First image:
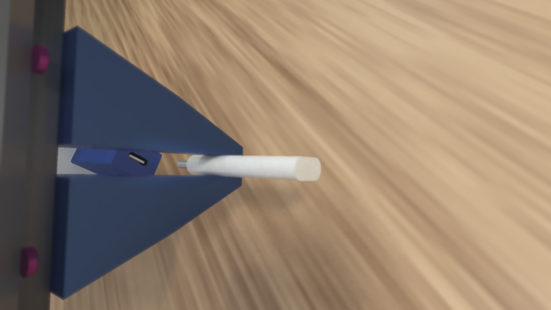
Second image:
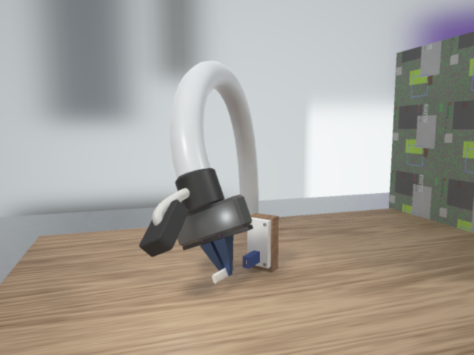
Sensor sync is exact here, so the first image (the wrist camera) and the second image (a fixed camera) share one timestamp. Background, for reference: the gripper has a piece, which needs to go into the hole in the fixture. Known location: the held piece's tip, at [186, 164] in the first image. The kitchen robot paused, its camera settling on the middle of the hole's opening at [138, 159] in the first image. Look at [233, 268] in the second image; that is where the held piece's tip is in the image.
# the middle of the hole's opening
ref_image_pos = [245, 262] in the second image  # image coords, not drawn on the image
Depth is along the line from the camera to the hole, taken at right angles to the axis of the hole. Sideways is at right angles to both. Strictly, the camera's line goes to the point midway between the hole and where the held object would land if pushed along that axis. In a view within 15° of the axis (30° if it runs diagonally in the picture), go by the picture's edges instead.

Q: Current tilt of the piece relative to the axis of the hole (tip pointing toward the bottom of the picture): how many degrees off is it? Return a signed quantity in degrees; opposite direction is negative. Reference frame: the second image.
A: 0
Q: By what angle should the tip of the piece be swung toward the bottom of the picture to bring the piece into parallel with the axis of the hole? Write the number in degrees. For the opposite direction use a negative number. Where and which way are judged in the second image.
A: 0
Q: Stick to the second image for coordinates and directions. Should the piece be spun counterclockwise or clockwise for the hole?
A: Clockwise
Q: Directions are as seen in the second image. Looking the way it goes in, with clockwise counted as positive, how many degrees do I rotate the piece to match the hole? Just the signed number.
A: +23
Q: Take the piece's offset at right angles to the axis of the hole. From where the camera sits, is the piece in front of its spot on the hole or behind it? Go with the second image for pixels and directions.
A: behind
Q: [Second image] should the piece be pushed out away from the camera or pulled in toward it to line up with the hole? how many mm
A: pulled in toward the camera, 1.0 mm
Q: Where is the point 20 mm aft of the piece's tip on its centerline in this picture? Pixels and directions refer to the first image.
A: [230, 166]
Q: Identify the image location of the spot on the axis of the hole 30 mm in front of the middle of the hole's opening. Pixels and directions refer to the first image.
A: [188, 160]
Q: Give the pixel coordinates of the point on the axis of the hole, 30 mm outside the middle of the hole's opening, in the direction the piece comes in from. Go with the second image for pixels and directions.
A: [234, 268]
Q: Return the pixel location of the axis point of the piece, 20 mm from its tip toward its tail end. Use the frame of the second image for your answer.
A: [225, 272]
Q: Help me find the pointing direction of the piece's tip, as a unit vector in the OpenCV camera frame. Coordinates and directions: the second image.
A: [0.55, -0.11, 0.83]
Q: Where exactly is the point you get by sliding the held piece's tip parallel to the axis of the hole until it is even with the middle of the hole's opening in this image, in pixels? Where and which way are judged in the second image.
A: [244, 261]
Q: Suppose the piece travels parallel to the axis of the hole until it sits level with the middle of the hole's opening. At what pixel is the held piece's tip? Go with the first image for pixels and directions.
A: [134, 162]
